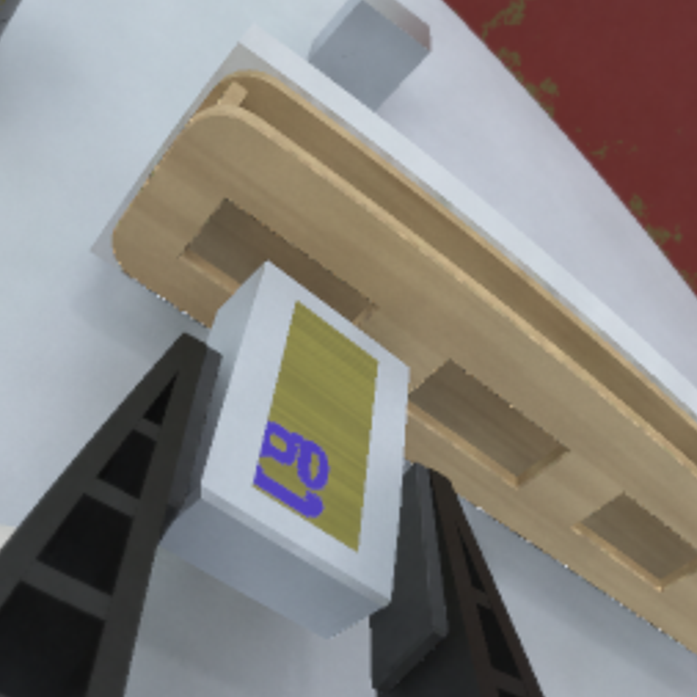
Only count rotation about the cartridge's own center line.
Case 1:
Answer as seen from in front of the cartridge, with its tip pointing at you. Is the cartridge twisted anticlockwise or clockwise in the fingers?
anticlockwise
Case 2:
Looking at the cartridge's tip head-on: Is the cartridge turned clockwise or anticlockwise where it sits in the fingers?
anticlockwise
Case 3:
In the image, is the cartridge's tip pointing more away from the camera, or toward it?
away
